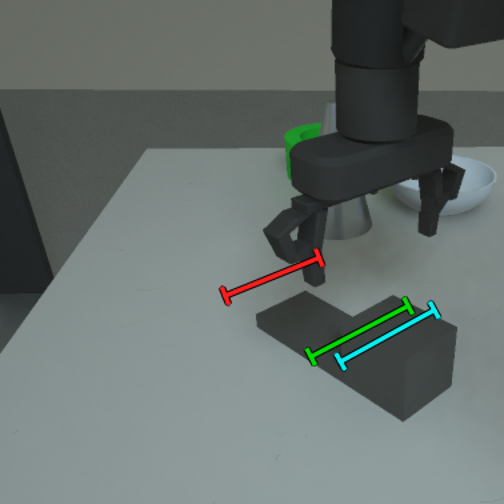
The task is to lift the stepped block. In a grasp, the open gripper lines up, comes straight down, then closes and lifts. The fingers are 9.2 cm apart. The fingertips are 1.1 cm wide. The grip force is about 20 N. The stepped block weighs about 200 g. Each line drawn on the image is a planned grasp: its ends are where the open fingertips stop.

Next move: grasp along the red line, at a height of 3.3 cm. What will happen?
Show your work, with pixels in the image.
Open fingertips: [225, 295] and [319, 257]
Way in: clear.
Between the pads: nothing. They close 10.1 cm to the side of it.
Answer: The fingers miss it, and close on air.
